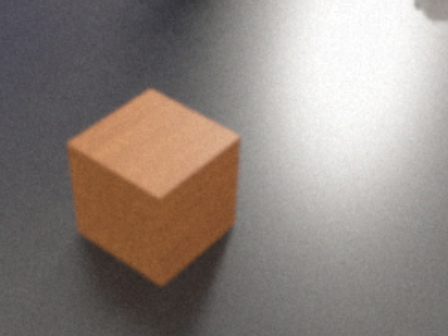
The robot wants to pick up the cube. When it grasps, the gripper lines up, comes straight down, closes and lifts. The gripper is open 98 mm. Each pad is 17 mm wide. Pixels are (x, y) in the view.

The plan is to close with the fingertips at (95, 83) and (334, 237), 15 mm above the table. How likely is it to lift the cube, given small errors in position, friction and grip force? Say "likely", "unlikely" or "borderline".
likely
